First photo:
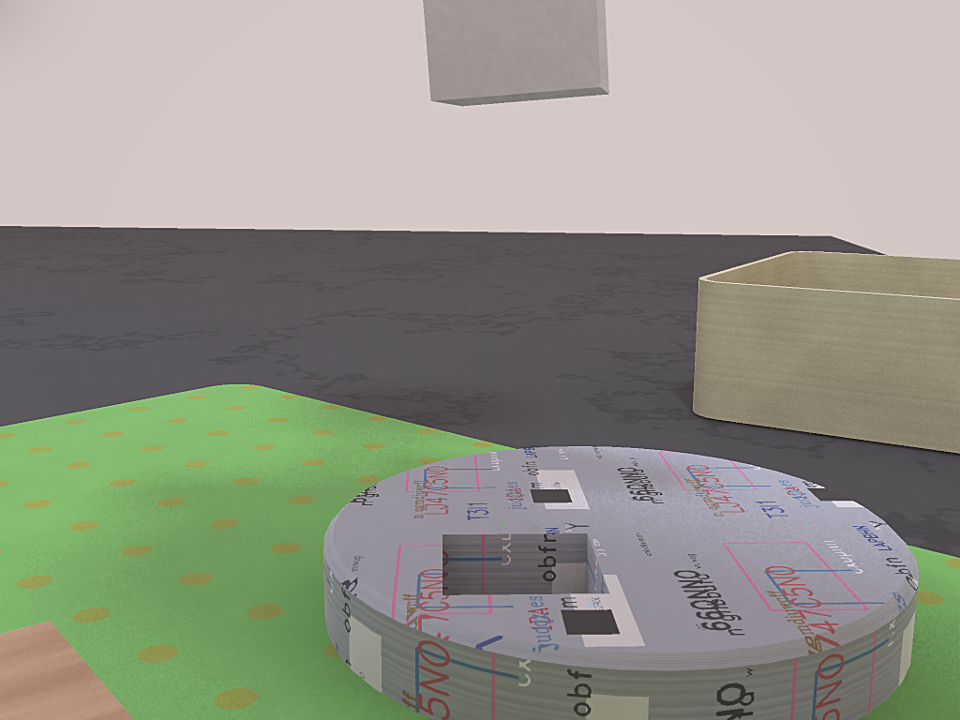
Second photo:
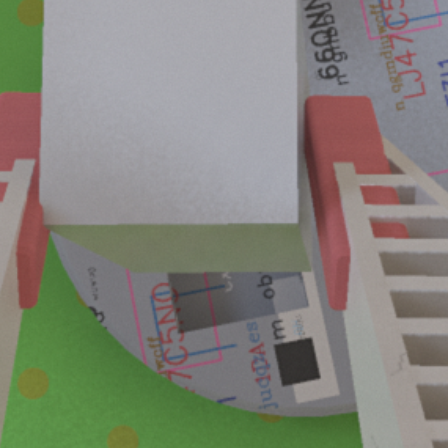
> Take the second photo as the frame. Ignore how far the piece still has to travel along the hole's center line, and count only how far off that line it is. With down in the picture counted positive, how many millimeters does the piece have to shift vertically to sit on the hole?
2.6 mm
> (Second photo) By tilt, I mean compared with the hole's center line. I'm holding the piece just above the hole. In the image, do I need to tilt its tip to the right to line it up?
No
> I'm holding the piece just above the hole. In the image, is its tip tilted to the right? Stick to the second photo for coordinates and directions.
Yes
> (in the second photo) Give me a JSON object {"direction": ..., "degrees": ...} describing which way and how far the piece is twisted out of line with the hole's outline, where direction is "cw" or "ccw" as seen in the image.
{"direction": "cw", "degrees": 12}
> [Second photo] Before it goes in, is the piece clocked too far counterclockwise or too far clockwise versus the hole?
clockwise
